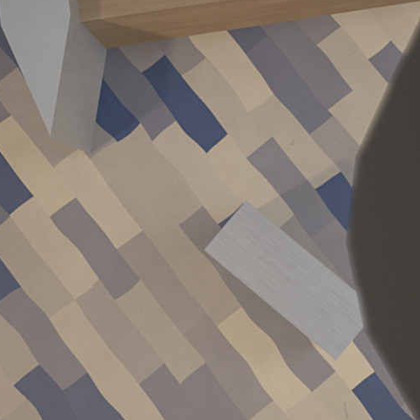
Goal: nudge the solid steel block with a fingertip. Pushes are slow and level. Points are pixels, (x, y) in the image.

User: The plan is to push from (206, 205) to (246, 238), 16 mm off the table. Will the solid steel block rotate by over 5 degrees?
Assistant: No.
